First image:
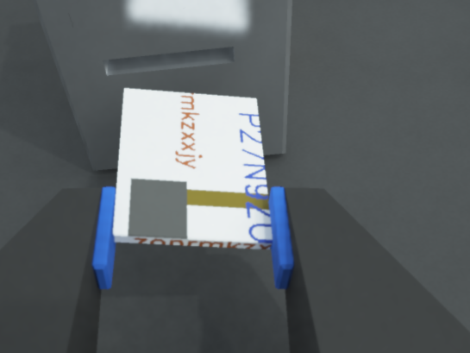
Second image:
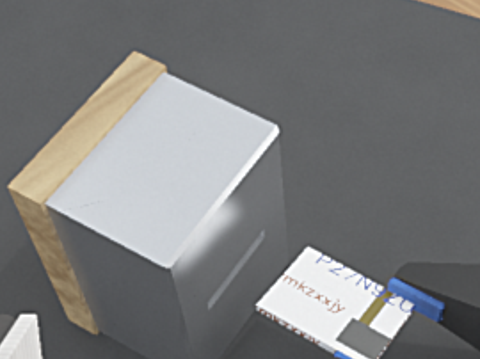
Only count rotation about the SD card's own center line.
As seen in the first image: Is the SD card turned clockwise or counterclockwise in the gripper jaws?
Clockwise

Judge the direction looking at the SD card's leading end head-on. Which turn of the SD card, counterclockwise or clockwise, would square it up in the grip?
Clockwise
